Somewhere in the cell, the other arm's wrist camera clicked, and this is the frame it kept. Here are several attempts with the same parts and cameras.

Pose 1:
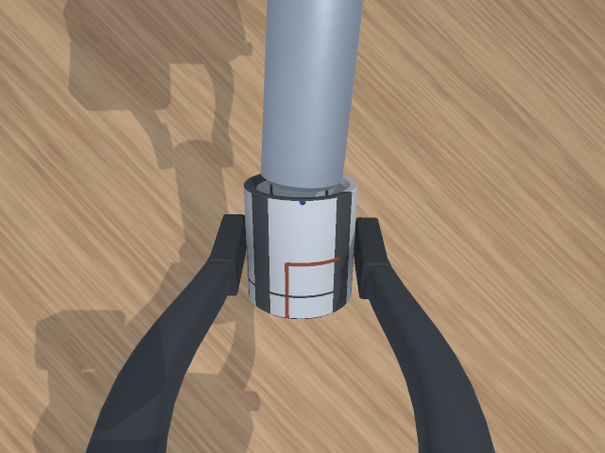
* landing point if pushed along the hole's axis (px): (301, 184)
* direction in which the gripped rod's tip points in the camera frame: [-0.07, 0.91, 0.40]

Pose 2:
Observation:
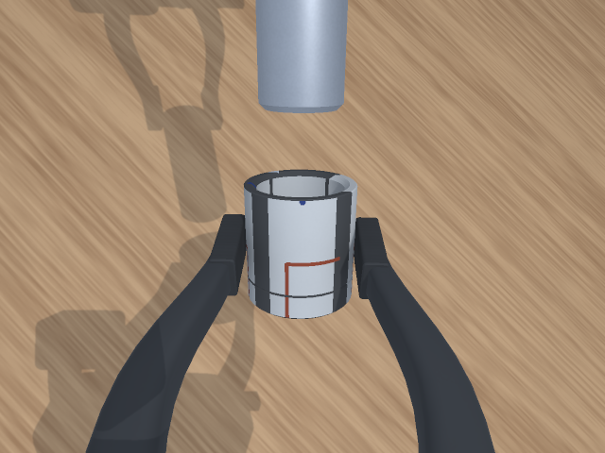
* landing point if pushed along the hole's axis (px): (300, 182)
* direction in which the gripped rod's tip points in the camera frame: [-0.01, 0.93, 0.36]

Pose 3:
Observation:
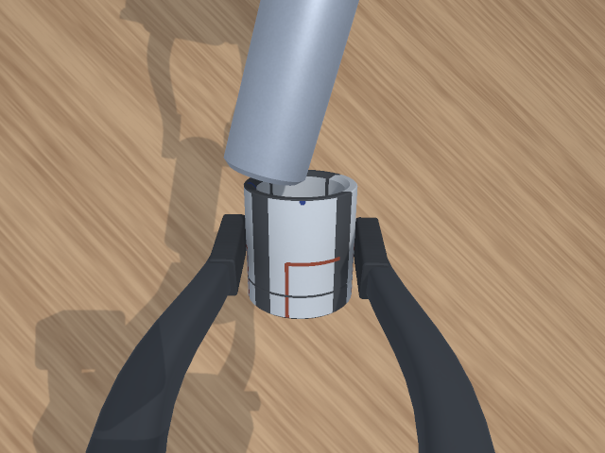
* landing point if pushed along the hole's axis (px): (264, 187)
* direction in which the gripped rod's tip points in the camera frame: [-0.28, 0.91, 0.31]
